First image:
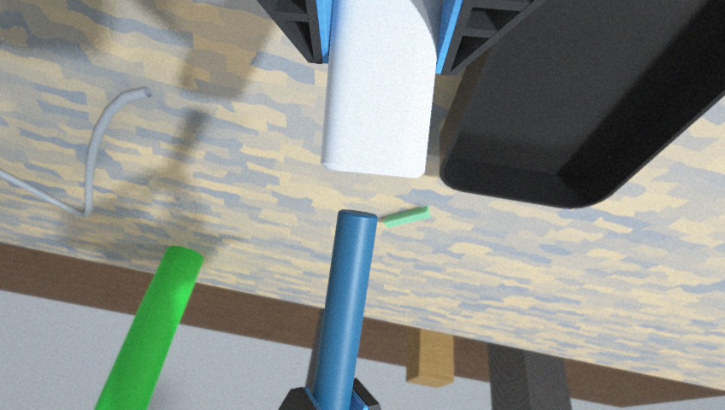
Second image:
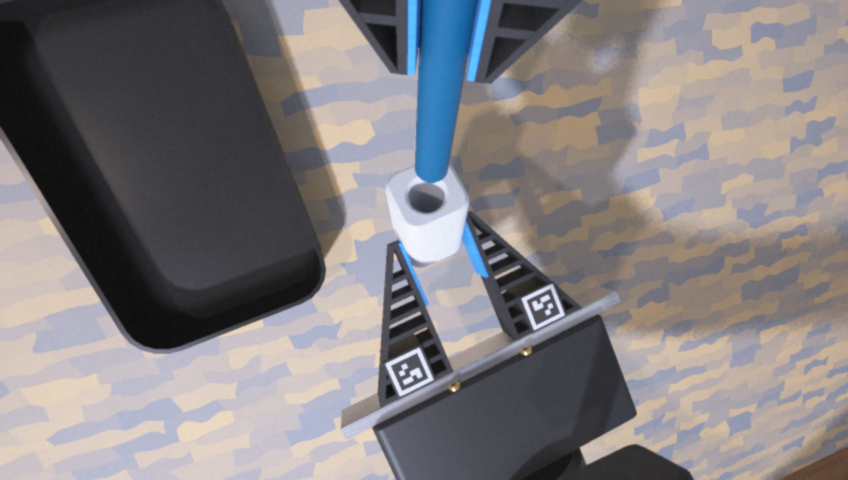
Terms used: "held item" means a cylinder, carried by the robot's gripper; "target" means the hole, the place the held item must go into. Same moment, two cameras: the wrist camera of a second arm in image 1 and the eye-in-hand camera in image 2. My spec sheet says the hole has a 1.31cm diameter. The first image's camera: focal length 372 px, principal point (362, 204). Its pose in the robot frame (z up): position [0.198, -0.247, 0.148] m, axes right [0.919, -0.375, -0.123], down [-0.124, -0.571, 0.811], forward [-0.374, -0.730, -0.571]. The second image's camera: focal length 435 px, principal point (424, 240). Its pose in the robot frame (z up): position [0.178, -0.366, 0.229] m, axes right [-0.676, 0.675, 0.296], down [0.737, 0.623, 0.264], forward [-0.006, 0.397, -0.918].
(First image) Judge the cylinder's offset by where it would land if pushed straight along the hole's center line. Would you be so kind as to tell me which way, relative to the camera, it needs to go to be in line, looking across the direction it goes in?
Toward the camera

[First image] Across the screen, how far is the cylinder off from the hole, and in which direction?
3 mm to the left

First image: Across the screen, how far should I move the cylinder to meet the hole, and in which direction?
3 mm to the right

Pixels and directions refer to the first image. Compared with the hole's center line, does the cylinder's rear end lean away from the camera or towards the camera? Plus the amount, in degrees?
towards, 0.5°

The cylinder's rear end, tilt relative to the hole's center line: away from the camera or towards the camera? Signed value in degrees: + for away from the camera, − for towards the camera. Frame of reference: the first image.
-0.5

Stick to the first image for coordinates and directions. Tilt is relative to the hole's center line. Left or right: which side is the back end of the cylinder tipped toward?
Left

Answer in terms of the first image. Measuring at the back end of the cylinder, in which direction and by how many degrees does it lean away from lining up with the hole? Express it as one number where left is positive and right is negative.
+2.9°

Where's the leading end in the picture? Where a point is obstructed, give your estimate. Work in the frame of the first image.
(358, 212)

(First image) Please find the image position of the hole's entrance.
(373, 173)

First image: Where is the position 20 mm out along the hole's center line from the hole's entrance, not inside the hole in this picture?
(366, 248)

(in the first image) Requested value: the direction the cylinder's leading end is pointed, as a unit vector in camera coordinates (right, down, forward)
[0.14, -0.99, -0.08]

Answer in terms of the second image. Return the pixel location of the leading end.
(431, 169)

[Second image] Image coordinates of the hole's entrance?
(426, 194)

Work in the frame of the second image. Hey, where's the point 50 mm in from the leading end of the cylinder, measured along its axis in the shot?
(443, 55)

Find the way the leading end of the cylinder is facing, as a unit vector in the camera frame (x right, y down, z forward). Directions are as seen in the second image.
[-0.04, 0.36, 0.93]

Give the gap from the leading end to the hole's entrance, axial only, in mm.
11 mm

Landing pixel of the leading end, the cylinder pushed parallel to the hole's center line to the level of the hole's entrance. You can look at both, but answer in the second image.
(431, 184)

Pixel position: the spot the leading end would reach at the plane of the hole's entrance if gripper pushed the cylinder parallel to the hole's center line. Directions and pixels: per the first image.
(362, 172)

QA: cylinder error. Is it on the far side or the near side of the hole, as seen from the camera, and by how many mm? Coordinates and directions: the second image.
Far side, 4 mm

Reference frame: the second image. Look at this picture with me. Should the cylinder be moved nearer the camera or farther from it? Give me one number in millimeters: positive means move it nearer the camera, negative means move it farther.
+4 mm

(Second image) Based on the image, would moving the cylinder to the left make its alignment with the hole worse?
No

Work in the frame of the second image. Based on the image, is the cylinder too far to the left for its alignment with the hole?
No
